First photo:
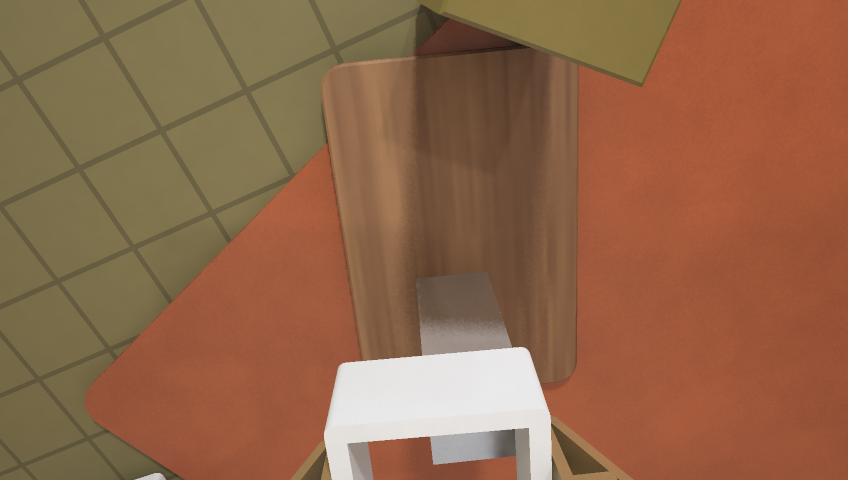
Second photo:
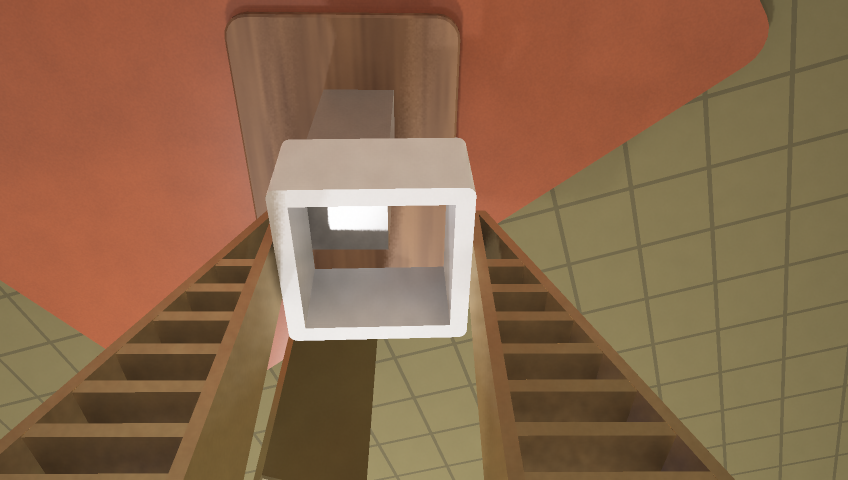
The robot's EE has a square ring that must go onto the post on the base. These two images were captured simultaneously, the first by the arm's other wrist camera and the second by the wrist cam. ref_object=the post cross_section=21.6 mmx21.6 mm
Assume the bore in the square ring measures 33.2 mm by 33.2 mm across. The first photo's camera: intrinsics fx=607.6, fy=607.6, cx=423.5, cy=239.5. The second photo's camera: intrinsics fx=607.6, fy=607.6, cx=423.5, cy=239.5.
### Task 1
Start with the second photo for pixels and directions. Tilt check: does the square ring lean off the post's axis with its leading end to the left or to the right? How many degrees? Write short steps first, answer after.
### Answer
Leading end at (377, 214)
20 mm back along its center line: (375, 266)
If it were straight, that would be at (372, 264)
The difference has a component of 3.5 px to the right
At about 4.65 px/mm, that's 3.5 / 4.65 = 0.8 mm
Its tail end leans asin(0.8 / 20) = 2° that way, so its leading end points to the left
Answer: 2 degrees left

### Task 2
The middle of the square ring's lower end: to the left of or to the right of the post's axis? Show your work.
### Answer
Leading end at (377, 214), post at (343, 213)
Gap along the axis ≈ 1.5 mm
Pushed straight on, it lands at (377, 211)
Its miss has a component of 33.4 px to the right
Scale that way ≈ 4.11 px/mm
Offset = 33.4 / 4.11 = 8.1 mm
Answer: right

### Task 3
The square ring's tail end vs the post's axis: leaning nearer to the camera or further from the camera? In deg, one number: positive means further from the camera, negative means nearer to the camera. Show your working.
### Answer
If it were straight, the square ring would be seen about 32° from end-on
It's seen about 34° from end-on
Its tail end leans 34 - 32 = 2° further from the camera, so its leading end points nearer to the camera
Answer: +2

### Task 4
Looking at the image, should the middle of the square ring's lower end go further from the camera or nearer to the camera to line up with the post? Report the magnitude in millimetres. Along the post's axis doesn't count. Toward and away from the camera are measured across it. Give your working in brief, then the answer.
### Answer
The second photo: leading end at (377, 214), post at (343, 213)
The first photo: leading end at (440, 433), post at (476, 422)
Let g be the gap along the axis, d the offset away from the second photo's camera, and s the offset to the right in the second photo
s ≈ 8.1 mm
In the second photo it looks -1.2 mm out along the axis: 0.54 g + 0.84 d - 0.04 s = -1.2
In the first photo it looks 0.8 mm out along the axis: 0.64 g - 0.74 d - 0.2 s = 0.8
Solving: g = 1.5 mm, d = -2.0 mm
Answer: 2.0 mm further
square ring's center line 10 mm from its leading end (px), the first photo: (442, 464)
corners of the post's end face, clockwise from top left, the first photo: (424, 388), (522, 378), (525, 454), (433, 464)
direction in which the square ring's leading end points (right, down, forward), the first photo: [-0.01, -0.36, 0.93]
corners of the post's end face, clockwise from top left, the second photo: (294, 174), (386, 174), (388, 249), (303, 249)
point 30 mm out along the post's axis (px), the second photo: (329, 291)
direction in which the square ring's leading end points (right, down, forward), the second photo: [-0.04, -0.60, 0.80]
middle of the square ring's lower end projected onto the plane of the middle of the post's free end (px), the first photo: (440, 428)

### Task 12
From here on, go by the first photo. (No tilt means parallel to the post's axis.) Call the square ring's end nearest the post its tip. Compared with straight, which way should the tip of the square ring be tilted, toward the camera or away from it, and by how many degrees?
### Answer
Toward the camera, 2°

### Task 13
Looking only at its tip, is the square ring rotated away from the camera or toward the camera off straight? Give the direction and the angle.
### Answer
Away from the camera, 2°
